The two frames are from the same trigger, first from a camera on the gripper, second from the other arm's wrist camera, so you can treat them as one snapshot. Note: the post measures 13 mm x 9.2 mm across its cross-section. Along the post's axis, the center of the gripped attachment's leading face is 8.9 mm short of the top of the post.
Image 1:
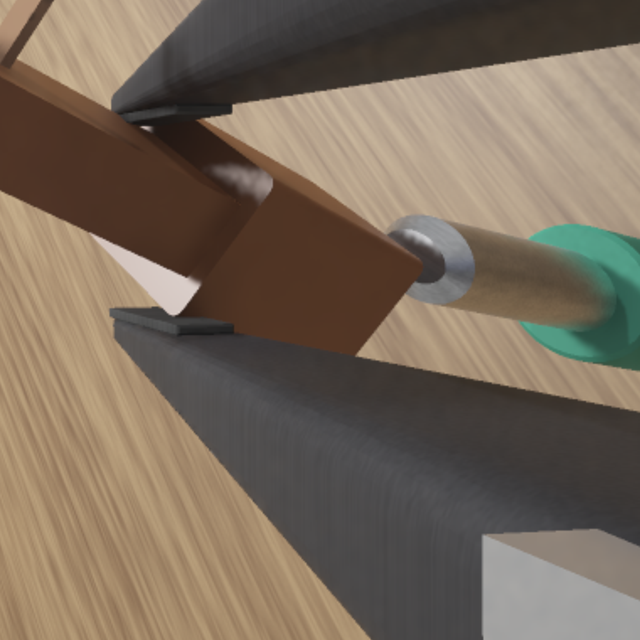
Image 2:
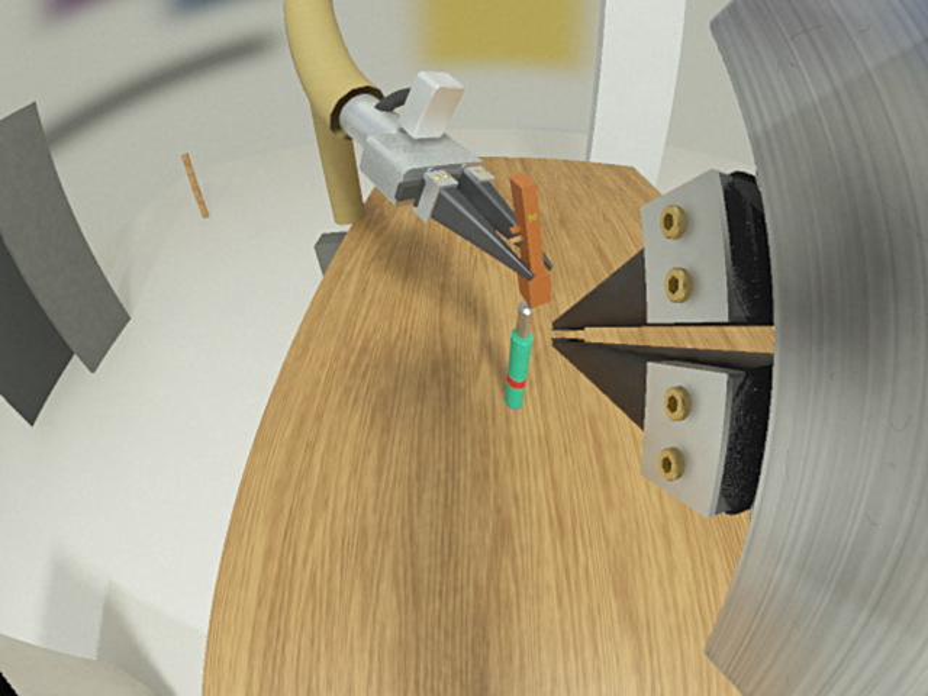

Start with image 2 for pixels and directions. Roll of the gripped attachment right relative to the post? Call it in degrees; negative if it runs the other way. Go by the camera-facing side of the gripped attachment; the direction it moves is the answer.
-3
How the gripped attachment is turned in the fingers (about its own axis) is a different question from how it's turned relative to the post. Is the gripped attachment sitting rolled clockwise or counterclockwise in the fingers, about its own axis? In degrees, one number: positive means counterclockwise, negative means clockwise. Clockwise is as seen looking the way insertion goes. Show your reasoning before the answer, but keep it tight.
Across its leading end, its midline runs from [524, 300] to [545, 292]
Square in the fingers, that would run from [528, 303] to [541, 289]
So it's rolled about 30° clockwise
So: -30
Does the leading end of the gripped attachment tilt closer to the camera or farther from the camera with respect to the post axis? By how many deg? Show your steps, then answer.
If it were straight, the gripped attachment would be seen about 52° from end-on
It's seen about 46° from end-on
Its tail end leans 52 - 46 = 6° closer to the camera, so its leading end points farther from the camera
So: 6° farther
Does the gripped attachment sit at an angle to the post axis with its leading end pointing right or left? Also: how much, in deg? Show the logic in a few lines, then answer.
Leading end at [535, 296]
50 mm back along its center line: [529, 237]
If it were straight, that would be at [542, 233]
The difference has a component of 13.1 px left
At about 1.65 px/mm, that's 13.1 / 1.65 = 7.9 mm
Its tail end leans asin(7.9 / 50) = 9° that way, so its leading end points right
So: 9° right
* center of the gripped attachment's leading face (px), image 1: [318, 278]
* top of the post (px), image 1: [413, 256]
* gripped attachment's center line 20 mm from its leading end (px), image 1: [200, 218]
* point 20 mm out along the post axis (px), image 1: [285, 228]
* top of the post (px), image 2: [525, 305]
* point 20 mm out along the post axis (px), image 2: [527, 283]
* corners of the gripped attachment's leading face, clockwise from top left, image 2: [518, 291], [539, 283], [552, 301], [530, 309]
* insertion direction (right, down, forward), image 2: [0.01, 0.71, 0.71]
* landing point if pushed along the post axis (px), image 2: [534, 305]
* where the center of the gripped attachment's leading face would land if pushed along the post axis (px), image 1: [373, 289]
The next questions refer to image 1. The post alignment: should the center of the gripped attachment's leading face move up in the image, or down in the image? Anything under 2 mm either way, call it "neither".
up
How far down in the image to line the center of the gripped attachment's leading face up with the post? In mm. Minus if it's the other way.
-4.6
